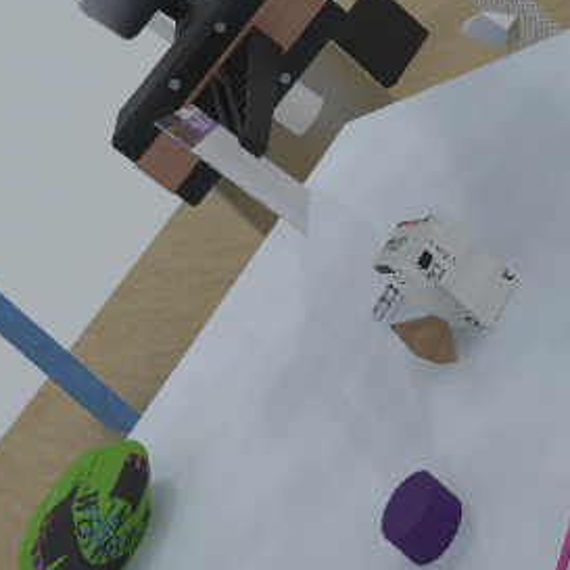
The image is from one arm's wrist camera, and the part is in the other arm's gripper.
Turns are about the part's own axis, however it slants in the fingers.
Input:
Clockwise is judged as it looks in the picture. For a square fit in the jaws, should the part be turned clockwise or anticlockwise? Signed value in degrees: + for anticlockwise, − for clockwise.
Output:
-3.5

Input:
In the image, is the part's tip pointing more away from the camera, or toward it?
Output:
toward

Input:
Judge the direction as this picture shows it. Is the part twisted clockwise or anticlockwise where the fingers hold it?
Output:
anticlockwise
